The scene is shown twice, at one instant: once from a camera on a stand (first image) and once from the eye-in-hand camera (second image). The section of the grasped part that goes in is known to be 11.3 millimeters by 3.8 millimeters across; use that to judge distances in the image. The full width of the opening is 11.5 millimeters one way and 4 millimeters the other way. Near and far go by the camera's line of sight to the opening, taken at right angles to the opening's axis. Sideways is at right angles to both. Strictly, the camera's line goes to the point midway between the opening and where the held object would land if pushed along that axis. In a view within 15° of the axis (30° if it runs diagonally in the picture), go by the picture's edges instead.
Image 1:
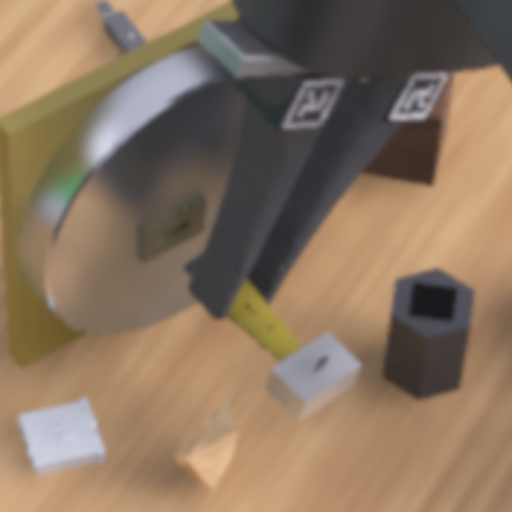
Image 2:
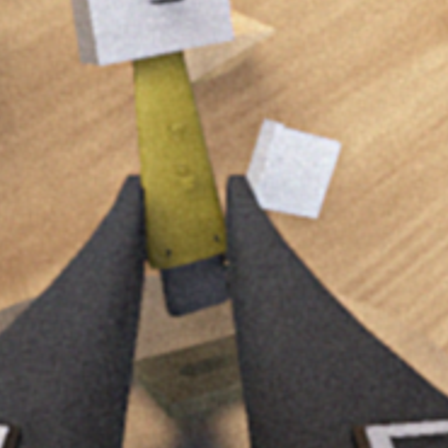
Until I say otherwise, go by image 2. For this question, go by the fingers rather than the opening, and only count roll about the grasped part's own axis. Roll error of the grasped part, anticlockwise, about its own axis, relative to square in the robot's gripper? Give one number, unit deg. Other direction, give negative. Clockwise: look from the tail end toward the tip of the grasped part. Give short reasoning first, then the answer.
Across its tip, its midline runs from [169, 315] to [228, 297]
Square in the fingers, that would run from [167, 311] to [231, 301]
So it's rolled about 23° anticlockwise
Answer: 23
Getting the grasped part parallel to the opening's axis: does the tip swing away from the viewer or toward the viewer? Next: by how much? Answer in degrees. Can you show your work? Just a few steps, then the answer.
If it were straight, the grasped part would be seen about 62° from end-on
It's seen about 67° from end-on
Its tail end leans 67 - 62 = 5° away from the viewer, so its tip points toward the viewer
Answer: 5° away
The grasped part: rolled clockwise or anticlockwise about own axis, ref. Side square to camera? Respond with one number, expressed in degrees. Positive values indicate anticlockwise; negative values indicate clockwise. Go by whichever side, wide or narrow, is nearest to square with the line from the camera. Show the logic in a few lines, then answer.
Across its tip, its midline runs from [169, 315] to [228, 297]
Square to the camera, that would run from [167, 311] to [231, 301]
So it's rolled about 20° anticlockwise
Answer: 20
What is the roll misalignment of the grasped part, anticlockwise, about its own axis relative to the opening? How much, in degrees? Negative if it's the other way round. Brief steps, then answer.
Across its tip, its midline runs from [169, 315] to [228, 297]
Matched to the opening, that would run from [170, 316] to [226, 296]
So it's rolled about 4° clockwise
Answer: -4
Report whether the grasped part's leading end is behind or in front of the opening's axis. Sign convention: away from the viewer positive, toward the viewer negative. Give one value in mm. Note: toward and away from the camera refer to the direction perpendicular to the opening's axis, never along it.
2.2
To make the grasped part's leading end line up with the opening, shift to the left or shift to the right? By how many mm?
2.0 mm right
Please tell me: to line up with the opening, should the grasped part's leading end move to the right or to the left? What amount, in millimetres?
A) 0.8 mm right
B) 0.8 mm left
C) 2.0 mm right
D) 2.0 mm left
C
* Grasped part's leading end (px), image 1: [197, 258]
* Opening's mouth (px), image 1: [174, 231]
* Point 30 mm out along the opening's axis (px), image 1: [237, 298]
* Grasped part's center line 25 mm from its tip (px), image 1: [255, 318]
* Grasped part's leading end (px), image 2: [199, 306]
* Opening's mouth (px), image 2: [211, 364]
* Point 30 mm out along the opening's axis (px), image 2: [213, 196]
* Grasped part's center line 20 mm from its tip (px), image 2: [179, 190]
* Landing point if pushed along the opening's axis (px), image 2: [198, 357]
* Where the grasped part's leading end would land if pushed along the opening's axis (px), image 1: [176, 237]
